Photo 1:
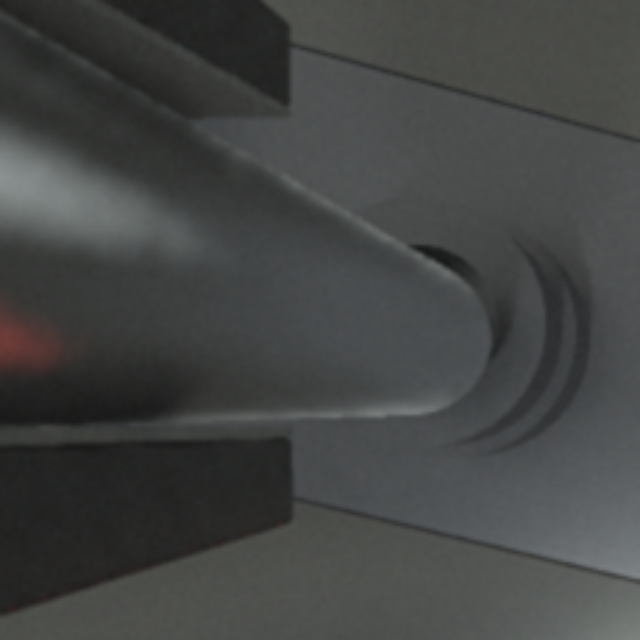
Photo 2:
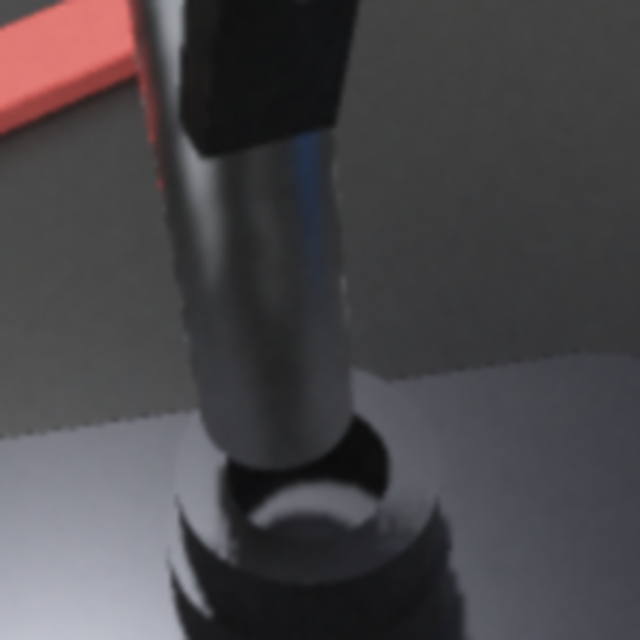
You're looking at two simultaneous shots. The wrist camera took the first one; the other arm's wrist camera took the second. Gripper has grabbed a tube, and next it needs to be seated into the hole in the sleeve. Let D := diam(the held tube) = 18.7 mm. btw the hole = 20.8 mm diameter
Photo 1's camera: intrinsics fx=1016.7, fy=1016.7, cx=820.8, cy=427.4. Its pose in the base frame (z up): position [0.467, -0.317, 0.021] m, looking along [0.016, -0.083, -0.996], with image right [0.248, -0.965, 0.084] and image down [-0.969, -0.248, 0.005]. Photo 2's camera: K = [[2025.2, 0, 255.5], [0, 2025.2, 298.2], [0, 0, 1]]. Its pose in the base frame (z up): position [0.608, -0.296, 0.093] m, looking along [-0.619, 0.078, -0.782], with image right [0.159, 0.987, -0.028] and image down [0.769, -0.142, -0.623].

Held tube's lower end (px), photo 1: (411, 337)
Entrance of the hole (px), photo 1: (417, 322)
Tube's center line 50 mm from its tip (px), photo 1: (229, 292)
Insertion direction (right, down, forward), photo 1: [-0.08, -0.01, 1.00]
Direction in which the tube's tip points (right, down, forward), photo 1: [-0.13, -0.02, 0.99]
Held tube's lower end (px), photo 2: (276, 404)
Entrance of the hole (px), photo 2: (308, 467)
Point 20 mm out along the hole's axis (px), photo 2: (306, 372)
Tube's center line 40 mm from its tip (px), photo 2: (248, 186)
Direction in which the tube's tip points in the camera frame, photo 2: [0.08, 0.62, 0.78]
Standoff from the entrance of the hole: 11.5 mm
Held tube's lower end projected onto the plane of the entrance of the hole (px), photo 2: (278, 457)
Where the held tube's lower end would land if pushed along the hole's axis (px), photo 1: (438, 344)
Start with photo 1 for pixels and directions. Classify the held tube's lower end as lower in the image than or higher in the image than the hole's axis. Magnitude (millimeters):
Lower, 2.1 mm
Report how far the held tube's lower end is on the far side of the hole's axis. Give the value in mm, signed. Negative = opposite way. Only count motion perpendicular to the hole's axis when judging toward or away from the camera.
-3.4
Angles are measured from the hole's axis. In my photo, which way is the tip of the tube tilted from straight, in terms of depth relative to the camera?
Away from the camera
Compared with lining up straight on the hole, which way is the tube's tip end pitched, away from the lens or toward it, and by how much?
Away from the lens, 3°
